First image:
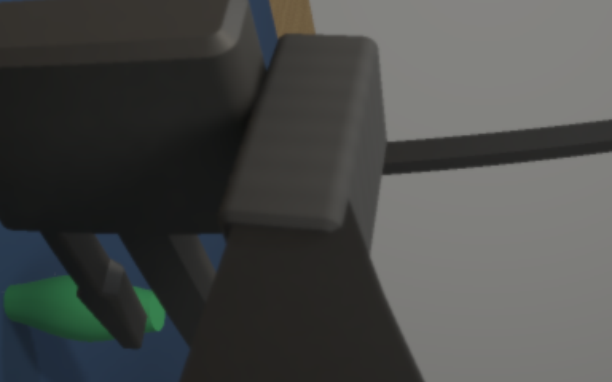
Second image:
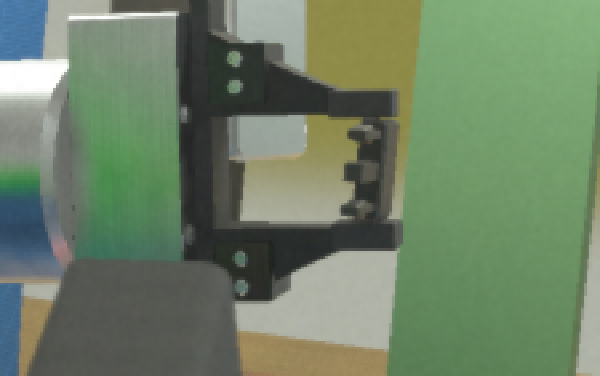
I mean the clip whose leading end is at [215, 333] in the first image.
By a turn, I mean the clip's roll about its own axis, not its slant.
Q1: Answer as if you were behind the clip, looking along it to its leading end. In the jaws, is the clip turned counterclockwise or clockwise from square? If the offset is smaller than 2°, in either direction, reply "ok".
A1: Counterclockwise
